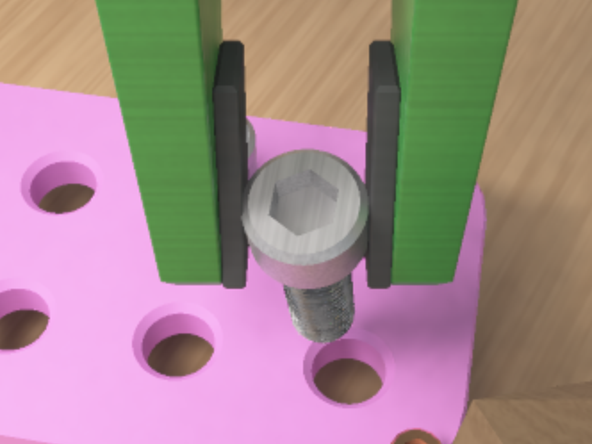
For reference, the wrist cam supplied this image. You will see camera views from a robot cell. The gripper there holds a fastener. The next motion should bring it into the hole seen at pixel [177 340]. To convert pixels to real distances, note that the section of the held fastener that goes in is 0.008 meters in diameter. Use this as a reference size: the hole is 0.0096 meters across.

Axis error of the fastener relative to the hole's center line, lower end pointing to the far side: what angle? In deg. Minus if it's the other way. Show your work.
If it were straight, the fastener would be seen about 31° from end-on
It's seen about 20° from end-on
Its tail end leans 31 - 20 = 11° to the near side, so its lower end points to the far side
Answer: 11

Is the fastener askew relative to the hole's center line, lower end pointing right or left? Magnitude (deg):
5° right

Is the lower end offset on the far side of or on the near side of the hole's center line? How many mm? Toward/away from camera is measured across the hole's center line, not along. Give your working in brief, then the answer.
Lower end at [323, 314], hole at [177, 340]
Gap along the axis ≈ 7.7 mm
Pushed straight in, it lands at [322, 344]
Its miss has a component of 17.5 px to the near side
Scale that way ≈ 6.72 px/mm
Offset = 17.5 / 6.72 = 2.6 mm
Answer: 2.6 mm to the near side
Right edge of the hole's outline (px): [214, 337]
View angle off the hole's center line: 31°
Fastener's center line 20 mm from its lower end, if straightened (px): [325, 217]
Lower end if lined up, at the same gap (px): [171, 309]
